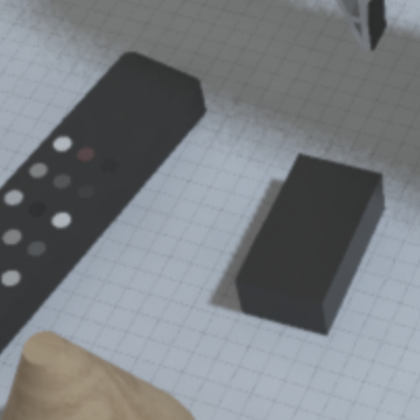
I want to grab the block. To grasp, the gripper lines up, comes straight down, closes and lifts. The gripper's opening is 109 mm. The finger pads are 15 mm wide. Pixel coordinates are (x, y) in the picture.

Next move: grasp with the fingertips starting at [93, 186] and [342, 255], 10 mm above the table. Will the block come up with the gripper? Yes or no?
No
